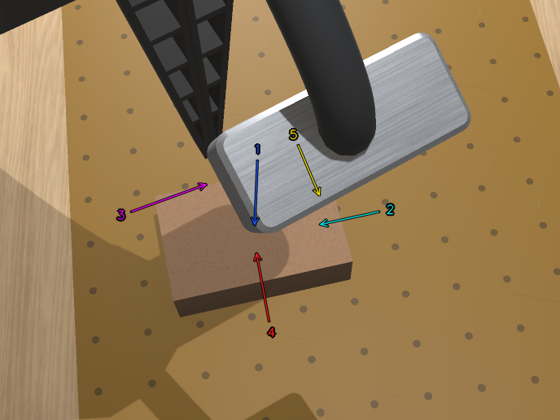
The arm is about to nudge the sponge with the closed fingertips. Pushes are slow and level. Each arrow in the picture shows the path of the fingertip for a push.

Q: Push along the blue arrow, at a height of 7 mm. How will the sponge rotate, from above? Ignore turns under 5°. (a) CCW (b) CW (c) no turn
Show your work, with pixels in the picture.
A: The push goes from [257, 160] to [254, 224].
In the picture, it goes mostly down.
The center of mass is at [252, 238]. Projected to the push's height, it's at [253, 243].
The push's line passes through the center of mass.
Pushing down, through the center of mass, slides it with almost no turn.
Answer: c
